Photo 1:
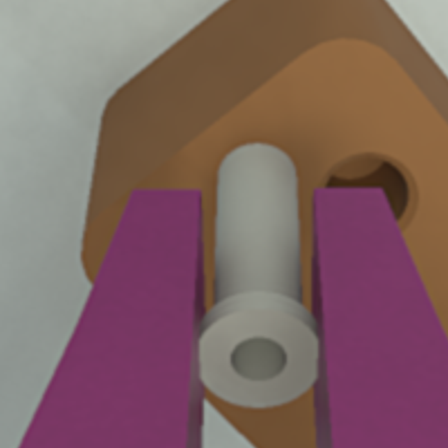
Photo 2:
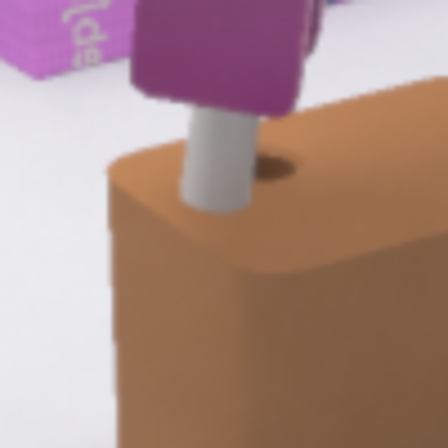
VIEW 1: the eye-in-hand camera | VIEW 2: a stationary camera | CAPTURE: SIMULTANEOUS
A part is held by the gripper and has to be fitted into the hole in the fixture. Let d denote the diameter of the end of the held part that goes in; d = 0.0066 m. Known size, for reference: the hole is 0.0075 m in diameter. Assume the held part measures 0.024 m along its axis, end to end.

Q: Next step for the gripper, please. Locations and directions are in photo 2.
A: Swing the part's tail end 8 degrees left and 4 degrees away from the camera, pivoting on its tip. Shift the part 4.2 mm right and 8.9 mm away from the camera. Then push it straight in.
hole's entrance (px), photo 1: [367, 200]
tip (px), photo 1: [257, 177]
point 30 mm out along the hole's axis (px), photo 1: [417, 385]
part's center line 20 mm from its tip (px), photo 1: [258, 321]
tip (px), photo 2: [215, 196]
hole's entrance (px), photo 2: [258, 163]
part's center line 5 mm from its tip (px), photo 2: [221, 149]
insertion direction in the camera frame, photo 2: [-0.02, 0.93, 0.37]
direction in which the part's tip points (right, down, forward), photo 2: [-0.16, 0.90, 0.40]
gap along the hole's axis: 0.6 mm
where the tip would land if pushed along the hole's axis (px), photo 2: [215, 202]
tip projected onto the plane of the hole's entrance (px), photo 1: [256, 174]
